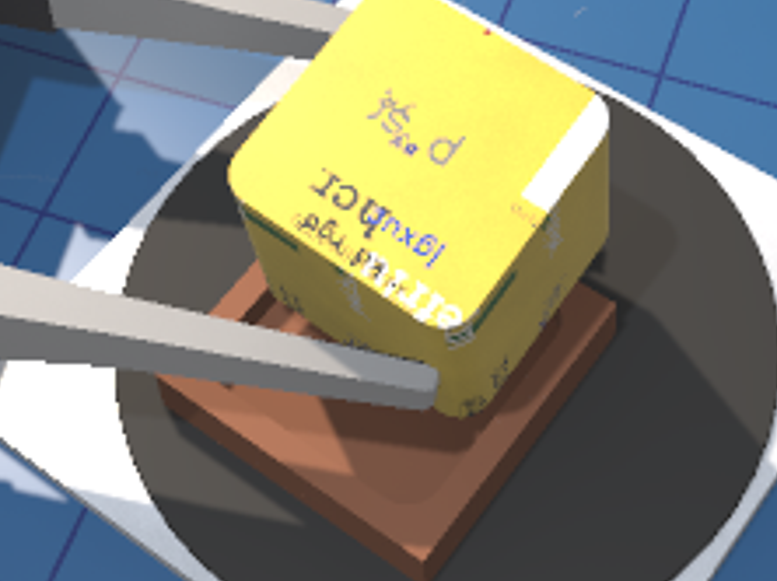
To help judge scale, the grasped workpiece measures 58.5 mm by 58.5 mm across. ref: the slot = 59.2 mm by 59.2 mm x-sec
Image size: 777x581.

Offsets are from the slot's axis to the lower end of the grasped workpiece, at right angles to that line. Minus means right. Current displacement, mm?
-12.5 mm
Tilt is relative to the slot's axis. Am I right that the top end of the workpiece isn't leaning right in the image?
Yes
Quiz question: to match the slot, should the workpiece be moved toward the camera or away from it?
Toward it
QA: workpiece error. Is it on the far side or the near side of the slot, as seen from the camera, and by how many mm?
Far side, 16.3 mm
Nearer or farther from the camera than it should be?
farther
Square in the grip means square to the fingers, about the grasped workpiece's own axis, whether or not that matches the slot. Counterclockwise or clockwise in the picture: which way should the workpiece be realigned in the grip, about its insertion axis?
counterclockwise
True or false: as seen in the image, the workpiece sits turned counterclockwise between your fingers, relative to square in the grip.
False
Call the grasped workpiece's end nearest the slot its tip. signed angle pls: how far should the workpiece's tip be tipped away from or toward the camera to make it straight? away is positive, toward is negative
-9°
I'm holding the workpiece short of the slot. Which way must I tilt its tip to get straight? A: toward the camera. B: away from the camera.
A
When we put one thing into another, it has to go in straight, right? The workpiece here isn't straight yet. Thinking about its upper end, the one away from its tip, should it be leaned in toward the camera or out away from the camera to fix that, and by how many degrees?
Out away from the camera, 9 degrees.
